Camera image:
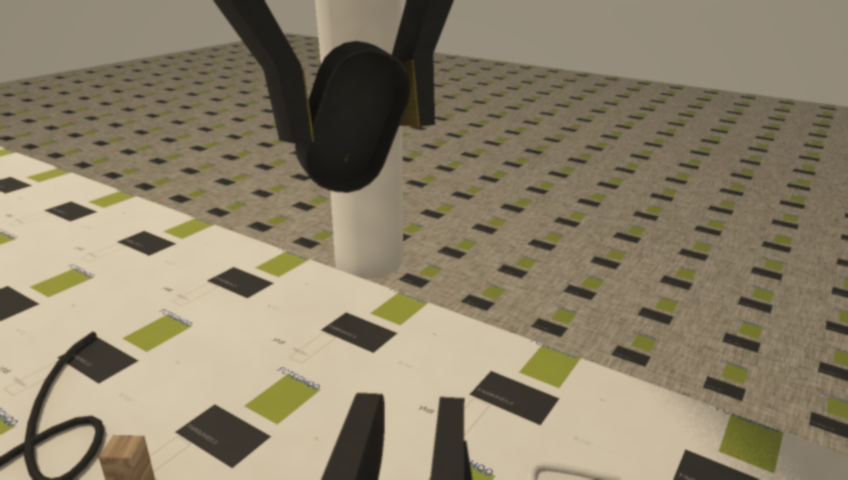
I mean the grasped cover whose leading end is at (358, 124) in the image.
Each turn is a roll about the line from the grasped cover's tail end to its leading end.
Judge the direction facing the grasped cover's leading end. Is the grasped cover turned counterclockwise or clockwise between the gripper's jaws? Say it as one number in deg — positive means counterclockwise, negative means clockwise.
-22
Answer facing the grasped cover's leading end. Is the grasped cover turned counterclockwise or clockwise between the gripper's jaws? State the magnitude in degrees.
clockwise, 22°
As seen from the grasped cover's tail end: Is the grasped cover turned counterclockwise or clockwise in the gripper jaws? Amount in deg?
counterclockwise, 22°
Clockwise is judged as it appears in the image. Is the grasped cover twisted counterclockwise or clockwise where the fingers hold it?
clockwise
